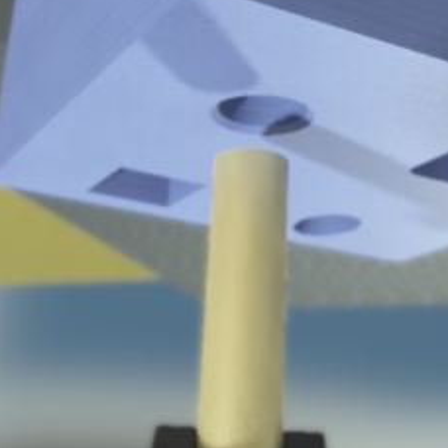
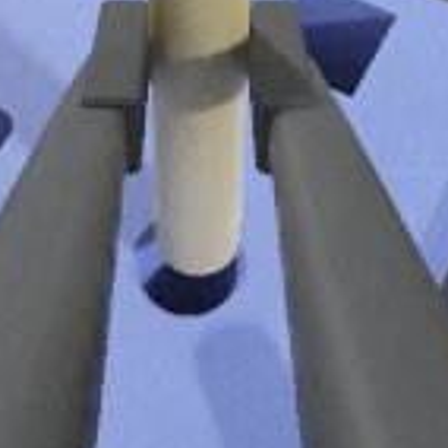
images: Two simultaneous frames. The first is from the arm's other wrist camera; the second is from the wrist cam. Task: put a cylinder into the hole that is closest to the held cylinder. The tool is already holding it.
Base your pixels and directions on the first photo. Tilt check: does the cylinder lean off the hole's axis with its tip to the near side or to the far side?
far side

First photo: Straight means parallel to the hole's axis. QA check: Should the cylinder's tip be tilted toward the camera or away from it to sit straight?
The tip should be tilted 2.1° toward the camera.
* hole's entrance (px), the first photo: (262, 115)
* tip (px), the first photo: (251, 162)
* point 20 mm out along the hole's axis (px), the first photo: (257, 248)
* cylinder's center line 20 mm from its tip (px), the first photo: (245, 299)
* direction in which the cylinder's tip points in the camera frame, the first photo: [0.04, -0.89, 0.46]
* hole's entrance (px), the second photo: (188, 264)
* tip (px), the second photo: (198, 235)
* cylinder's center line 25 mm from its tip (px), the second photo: (198, 134)
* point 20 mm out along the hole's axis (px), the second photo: (187, 184)
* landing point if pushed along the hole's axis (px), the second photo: (198, 262)
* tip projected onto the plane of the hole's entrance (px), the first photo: (253, 116)
